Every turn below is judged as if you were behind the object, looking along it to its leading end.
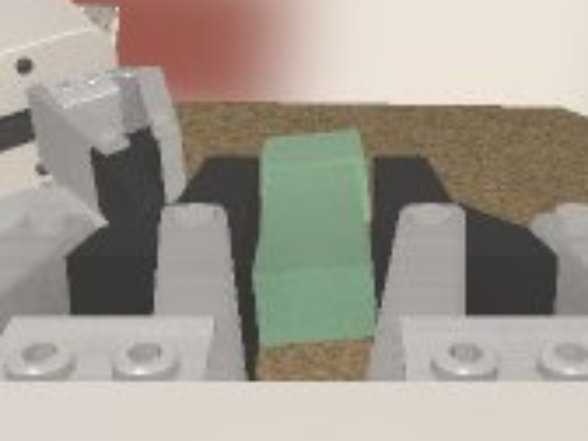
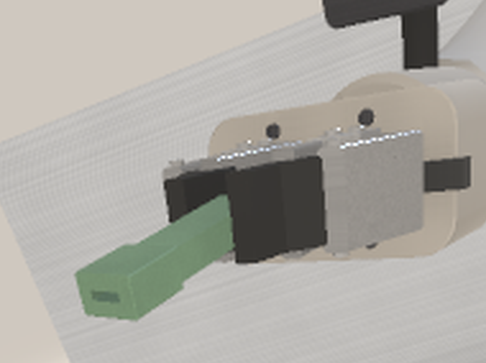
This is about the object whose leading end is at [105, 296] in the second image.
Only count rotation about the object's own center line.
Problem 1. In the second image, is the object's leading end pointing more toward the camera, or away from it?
toward
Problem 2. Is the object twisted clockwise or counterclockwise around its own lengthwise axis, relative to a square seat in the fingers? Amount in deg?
5° counterclockwise
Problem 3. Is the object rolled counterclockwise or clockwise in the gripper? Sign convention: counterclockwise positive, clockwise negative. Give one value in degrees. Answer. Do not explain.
5
